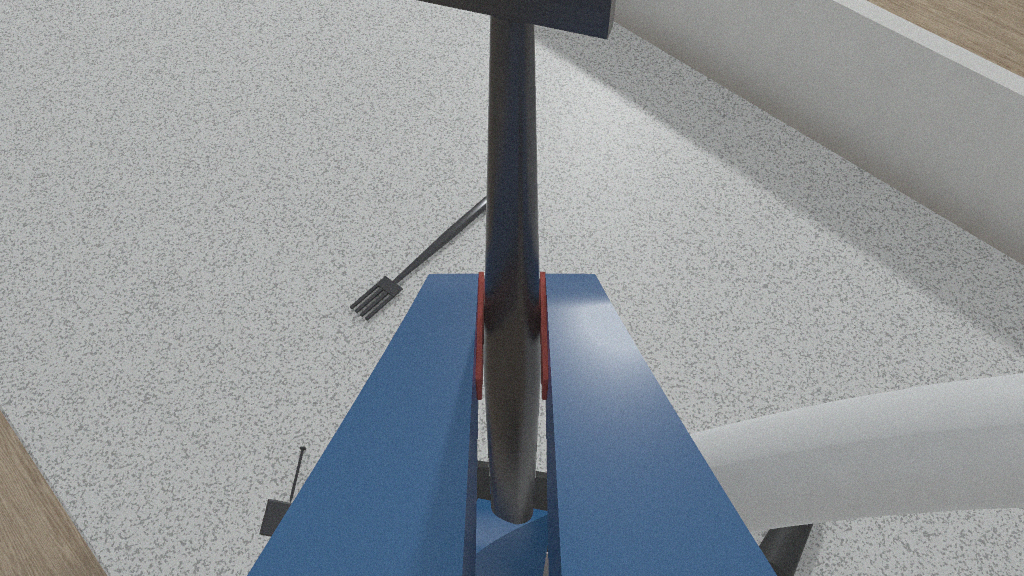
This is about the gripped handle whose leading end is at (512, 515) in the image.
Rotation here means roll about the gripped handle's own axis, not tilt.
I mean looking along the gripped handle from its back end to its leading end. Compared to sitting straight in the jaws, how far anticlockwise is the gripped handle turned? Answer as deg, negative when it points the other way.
-19
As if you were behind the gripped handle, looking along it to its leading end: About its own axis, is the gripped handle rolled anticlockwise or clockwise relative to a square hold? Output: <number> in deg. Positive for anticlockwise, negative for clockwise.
-19
